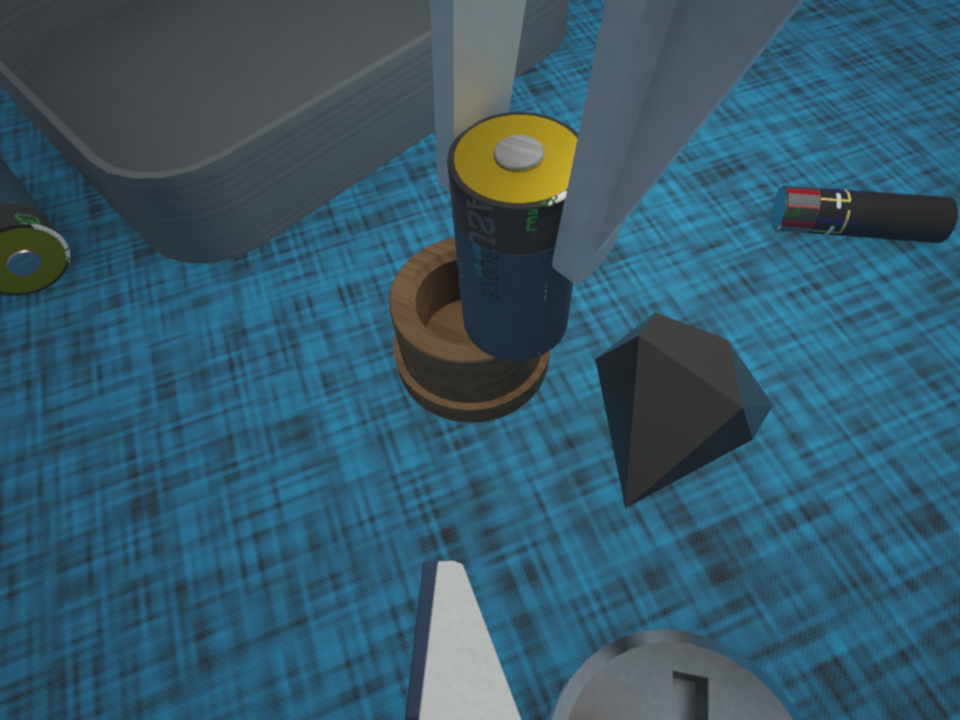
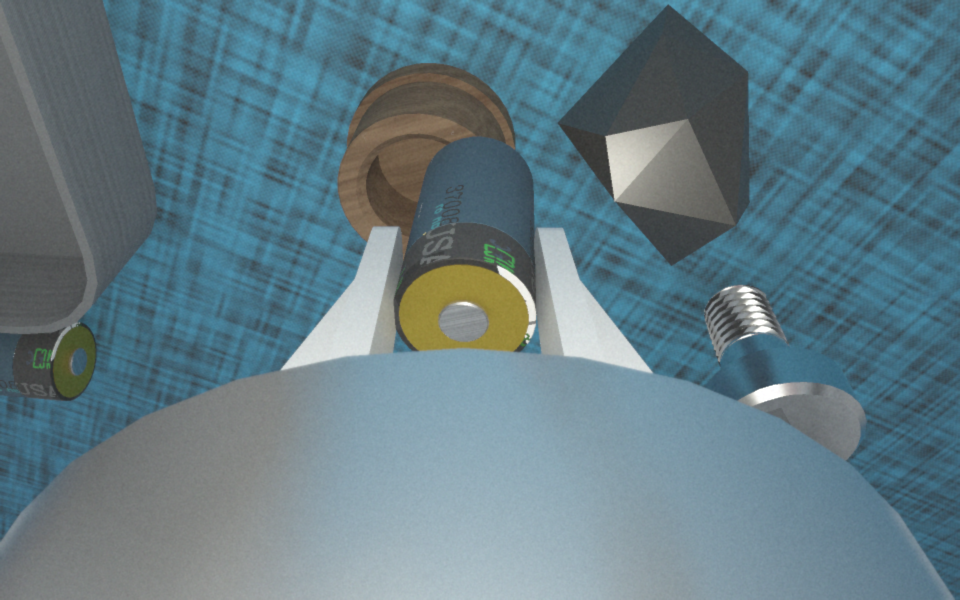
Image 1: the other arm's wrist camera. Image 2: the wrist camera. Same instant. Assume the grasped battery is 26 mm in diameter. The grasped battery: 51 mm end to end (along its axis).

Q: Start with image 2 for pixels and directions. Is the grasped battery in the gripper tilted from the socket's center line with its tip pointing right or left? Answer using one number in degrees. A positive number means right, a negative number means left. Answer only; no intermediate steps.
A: 0.0
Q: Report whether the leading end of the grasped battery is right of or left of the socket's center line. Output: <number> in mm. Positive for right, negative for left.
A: 13
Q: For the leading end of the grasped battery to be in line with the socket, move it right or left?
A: Left
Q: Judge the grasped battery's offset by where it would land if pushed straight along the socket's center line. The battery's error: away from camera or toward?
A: Toward the camera.
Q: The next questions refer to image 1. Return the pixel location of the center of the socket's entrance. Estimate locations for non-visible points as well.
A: [468, 294]
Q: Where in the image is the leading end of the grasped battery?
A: [515, 317]
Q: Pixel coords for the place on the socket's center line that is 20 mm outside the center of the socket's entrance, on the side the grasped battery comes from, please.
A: [463, 240]
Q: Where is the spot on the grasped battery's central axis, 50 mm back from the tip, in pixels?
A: [518, 156]
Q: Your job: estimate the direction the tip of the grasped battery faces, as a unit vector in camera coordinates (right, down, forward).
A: [0.03, 0.53, 0.85]
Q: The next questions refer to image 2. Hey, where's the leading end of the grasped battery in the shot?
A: [478, 187]
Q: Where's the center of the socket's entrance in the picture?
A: [421, 195]
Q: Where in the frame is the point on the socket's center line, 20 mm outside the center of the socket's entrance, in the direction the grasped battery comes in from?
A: [410, 239]
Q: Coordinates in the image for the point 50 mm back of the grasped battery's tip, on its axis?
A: [463, 319]
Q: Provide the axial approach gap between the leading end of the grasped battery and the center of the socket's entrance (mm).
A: 0 mm
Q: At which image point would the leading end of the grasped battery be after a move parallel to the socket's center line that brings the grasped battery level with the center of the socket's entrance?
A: [478, 187]
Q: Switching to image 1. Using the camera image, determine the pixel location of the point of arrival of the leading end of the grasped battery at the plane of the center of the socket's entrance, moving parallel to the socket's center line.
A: [515, 317]
